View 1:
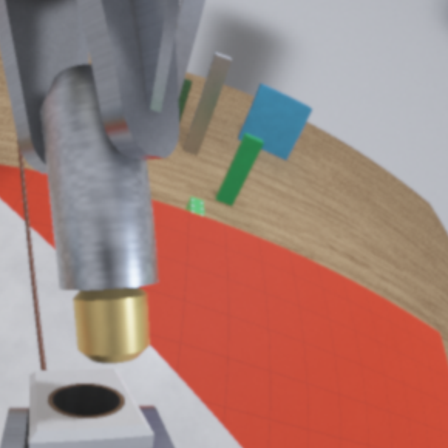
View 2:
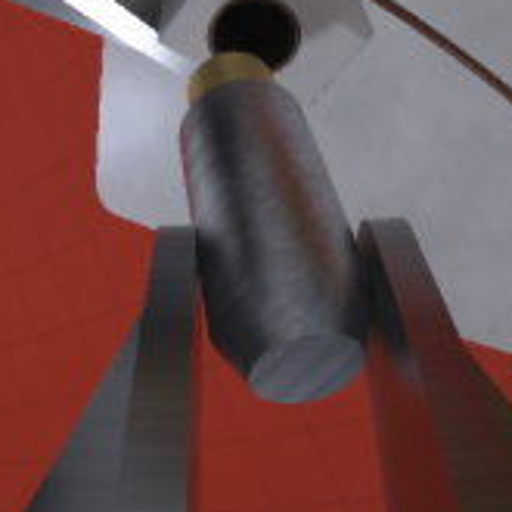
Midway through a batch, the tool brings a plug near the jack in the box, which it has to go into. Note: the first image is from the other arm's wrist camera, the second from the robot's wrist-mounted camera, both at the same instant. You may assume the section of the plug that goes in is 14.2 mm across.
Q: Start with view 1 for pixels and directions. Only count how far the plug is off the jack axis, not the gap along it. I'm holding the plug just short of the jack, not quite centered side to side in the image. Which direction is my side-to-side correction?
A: Leftward.
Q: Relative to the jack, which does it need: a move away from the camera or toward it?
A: away
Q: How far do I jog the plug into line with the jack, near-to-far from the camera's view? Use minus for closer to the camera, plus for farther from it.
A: +1.1 mm
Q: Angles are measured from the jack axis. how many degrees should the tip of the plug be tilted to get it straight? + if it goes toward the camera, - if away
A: -4°
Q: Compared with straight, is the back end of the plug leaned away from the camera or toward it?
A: Away from the camera
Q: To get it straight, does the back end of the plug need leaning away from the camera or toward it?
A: Toward the camera
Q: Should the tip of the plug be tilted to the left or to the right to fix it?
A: The tip should be tilted to the left.
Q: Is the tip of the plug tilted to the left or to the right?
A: The tip is tilted to the right.
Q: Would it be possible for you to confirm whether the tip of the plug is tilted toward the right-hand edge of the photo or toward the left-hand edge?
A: It is tilted toward the right-hand edge.
